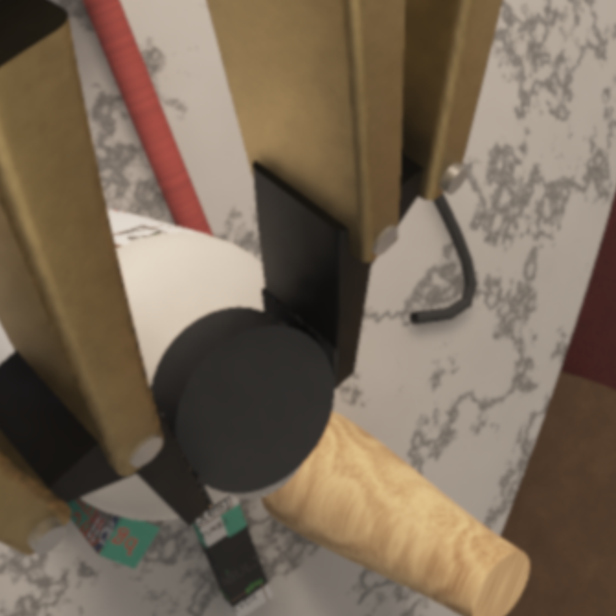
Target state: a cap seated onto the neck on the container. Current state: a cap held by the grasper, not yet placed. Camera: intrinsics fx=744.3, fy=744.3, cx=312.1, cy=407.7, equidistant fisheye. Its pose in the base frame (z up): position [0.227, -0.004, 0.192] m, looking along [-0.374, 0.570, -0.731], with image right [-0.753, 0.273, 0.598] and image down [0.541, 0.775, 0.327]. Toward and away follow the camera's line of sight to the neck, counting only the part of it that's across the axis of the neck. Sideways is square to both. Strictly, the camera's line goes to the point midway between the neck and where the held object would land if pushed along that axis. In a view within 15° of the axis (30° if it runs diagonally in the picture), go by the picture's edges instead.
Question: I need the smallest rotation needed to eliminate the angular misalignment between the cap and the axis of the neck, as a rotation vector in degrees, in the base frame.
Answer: [1, -4, 0]
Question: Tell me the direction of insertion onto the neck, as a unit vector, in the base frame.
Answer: [0.00, 0.00, -1.00]
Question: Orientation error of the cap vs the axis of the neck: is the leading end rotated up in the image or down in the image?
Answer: Up
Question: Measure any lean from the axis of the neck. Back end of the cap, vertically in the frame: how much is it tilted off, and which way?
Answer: 4°, down
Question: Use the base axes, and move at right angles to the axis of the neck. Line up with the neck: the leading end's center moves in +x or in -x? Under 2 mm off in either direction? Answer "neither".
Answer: -x
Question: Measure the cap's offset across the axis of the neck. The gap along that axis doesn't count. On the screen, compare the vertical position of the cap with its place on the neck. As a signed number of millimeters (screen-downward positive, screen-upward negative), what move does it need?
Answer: +4.6 mm
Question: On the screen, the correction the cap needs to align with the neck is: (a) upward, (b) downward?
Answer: (b) downward
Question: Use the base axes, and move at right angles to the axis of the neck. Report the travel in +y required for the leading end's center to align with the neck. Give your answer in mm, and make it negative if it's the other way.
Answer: 15.7
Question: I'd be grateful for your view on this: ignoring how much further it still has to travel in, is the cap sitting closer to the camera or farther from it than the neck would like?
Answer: closer
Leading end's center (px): (227, 387)
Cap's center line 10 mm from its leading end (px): (255, 410)
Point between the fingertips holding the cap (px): (241, 414)
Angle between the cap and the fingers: 58°
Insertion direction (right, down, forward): [-0.60, -0.33, 0.73]
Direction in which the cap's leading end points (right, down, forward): [-0.54, -0.38, 0.75]
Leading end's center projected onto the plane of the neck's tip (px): (221, 384)
